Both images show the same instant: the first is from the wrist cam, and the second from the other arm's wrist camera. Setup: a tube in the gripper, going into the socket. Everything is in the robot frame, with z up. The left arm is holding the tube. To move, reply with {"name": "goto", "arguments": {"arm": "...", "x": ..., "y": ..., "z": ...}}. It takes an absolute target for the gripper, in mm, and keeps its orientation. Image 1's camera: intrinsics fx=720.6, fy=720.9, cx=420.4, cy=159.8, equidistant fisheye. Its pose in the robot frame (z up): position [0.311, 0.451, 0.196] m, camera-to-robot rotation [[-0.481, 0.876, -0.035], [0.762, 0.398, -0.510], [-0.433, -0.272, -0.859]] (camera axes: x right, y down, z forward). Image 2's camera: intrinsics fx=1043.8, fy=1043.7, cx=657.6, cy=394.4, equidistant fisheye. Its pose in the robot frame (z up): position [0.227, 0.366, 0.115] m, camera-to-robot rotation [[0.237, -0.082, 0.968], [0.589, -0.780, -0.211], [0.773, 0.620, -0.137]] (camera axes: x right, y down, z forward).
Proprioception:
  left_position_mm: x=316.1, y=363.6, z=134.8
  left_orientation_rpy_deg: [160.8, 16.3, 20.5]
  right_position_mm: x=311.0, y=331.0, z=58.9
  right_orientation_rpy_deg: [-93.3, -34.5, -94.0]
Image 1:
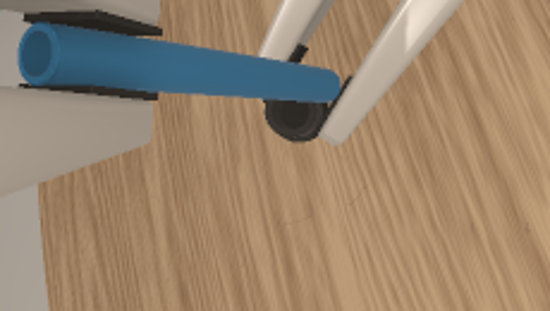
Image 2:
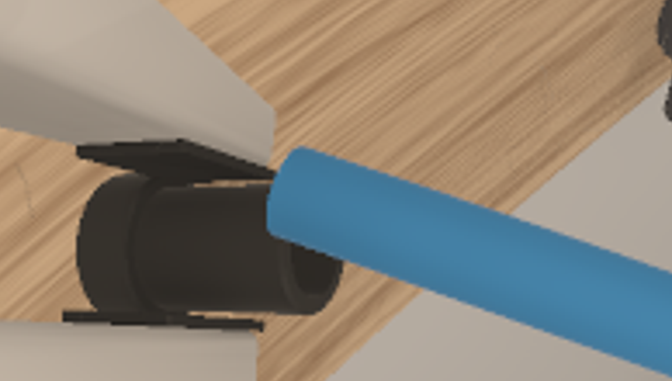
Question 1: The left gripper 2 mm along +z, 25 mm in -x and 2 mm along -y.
{"name": "goto", "arguments": {"arm": "left", "x": 291.1, "y": 361.6, "z": 136.8}}

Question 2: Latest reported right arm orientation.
[-93.3, -34.5, -94.0]
